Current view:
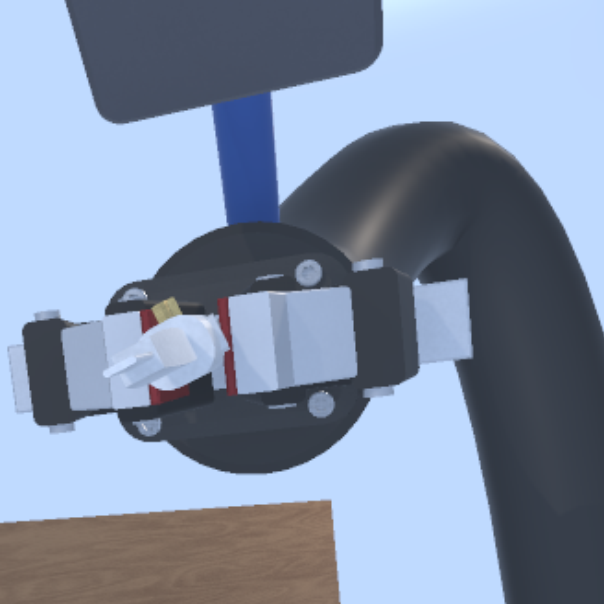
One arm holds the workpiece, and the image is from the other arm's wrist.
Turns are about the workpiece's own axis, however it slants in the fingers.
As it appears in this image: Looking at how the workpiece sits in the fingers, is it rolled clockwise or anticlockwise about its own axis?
Anticlockwise
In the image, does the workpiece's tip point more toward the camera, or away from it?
Toward
